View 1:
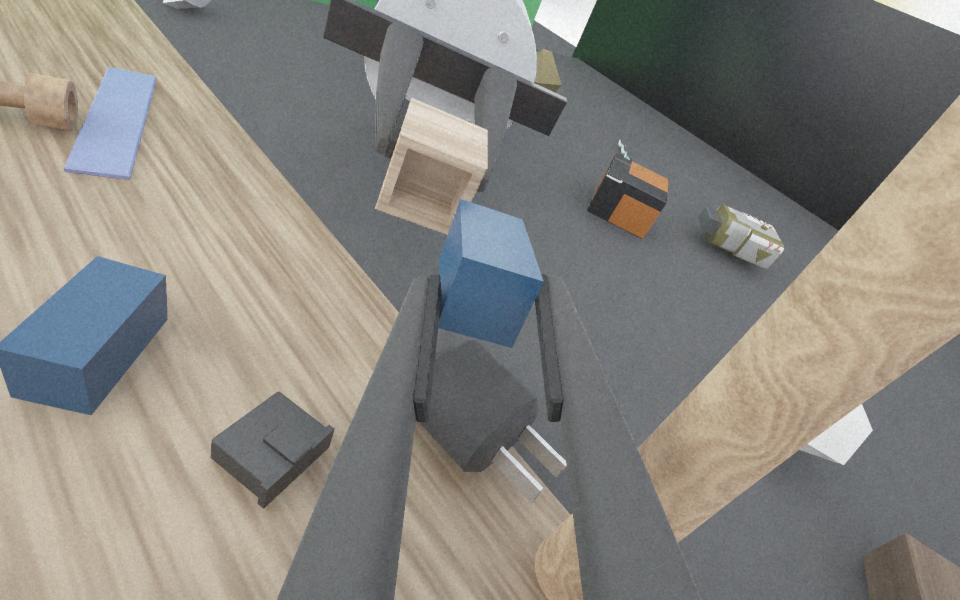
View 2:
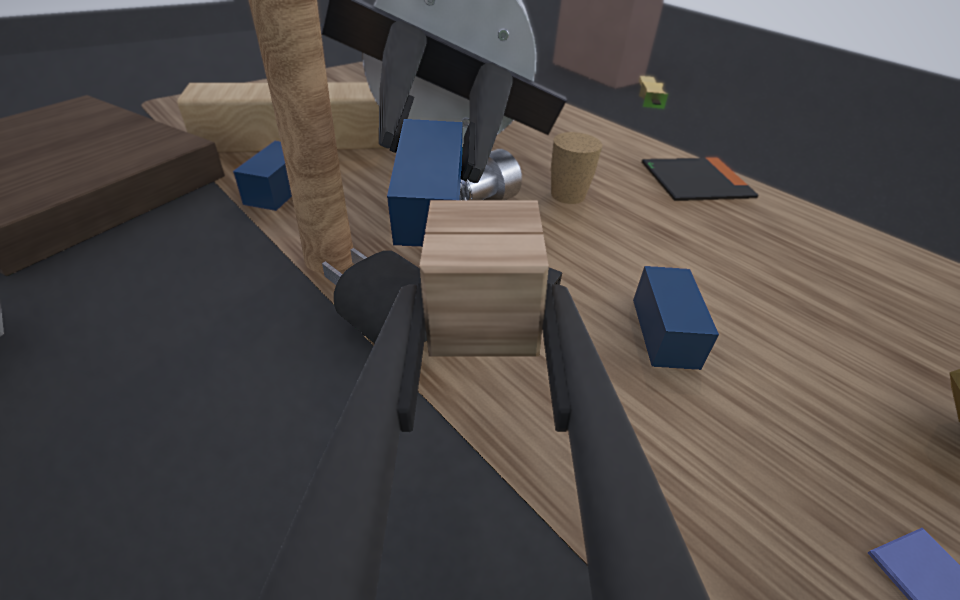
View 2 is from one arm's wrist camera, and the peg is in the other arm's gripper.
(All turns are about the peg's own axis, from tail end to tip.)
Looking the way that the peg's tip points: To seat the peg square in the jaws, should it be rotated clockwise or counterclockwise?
counterclockwise
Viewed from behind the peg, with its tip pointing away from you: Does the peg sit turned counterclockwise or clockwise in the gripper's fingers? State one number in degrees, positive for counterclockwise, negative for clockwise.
-20.3
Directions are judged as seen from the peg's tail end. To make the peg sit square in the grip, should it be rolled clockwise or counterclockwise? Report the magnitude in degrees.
20.3° counterclockwise
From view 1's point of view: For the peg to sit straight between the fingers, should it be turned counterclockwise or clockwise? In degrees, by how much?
20.3° counterclockwise
